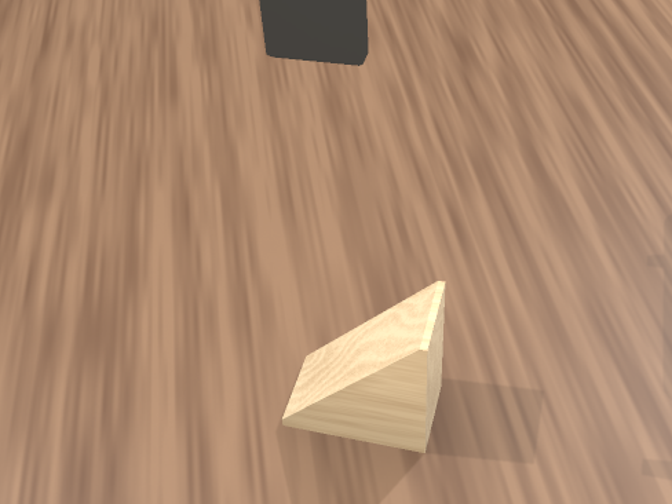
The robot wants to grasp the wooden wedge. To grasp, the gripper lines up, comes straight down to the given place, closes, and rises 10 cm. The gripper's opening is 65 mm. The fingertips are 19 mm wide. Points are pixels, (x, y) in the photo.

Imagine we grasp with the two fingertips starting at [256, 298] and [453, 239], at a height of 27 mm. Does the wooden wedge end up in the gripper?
No.
